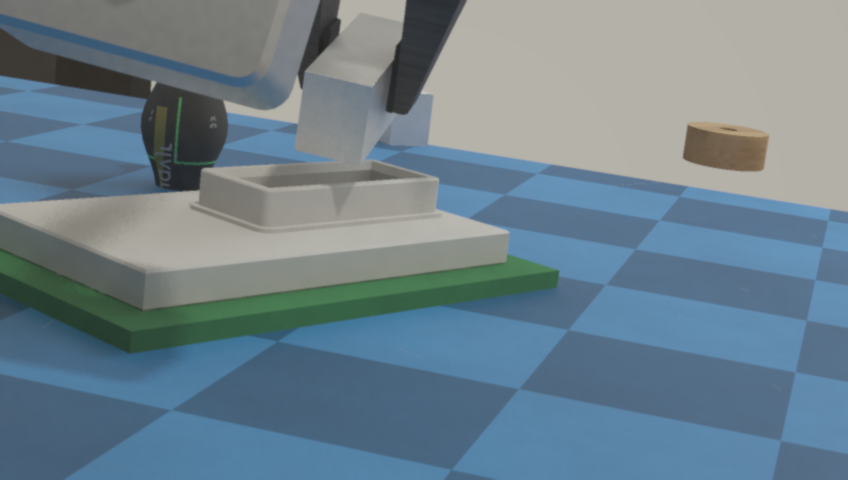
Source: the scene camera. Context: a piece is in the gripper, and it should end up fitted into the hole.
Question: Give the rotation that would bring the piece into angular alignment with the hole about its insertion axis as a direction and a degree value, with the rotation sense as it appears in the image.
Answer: clockwise 32.7 deg

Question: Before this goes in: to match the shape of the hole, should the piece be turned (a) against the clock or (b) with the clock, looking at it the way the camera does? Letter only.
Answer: b

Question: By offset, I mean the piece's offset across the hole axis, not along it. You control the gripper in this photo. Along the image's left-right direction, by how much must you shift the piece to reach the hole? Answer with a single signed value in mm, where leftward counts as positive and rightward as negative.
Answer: +7 mm

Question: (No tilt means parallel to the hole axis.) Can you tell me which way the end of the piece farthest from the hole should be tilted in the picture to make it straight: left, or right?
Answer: Left

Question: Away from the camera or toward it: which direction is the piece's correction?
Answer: Toward the camera.

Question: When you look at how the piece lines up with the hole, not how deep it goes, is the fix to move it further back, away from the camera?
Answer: No

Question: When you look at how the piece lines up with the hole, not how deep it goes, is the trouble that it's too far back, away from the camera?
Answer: Yes

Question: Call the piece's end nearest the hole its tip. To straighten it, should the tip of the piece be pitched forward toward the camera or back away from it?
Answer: The tip should be pitched forward toward the camera.
